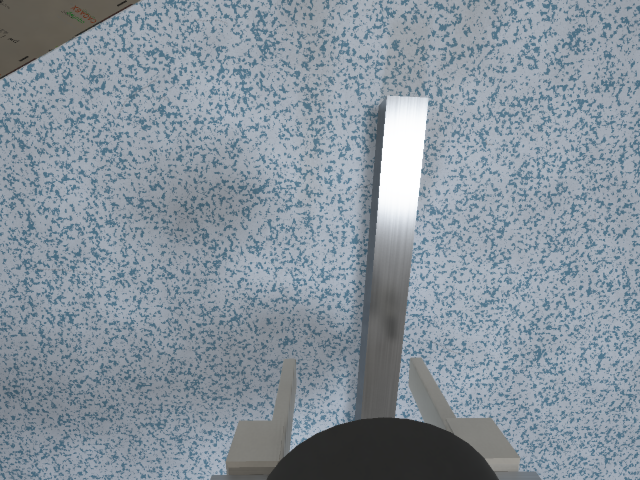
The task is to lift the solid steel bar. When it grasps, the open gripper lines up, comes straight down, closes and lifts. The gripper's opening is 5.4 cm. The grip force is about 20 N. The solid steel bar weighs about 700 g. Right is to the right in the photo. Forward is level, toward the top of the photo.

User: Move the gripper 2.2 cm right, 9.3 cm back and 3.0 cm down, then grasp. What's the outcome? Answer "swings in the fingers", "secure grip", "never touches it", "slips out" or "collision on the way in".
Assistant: swings in the fingers

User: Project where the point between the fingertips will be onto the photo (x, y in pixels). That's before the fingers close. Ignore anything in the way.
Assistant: (378, 475)

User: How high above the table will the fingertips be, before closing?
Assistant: 1.3 cm

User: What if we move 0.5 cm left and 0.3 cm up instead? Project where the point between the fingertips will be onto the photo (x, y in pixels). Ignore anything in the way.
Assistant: (343, 376)

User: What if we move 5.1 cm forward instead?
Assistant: (354, 270)

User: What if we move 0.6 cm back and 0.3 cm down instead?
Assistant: (351, 380)

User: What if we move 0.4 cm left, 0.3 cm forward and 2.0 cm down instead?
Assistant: (341, 343)
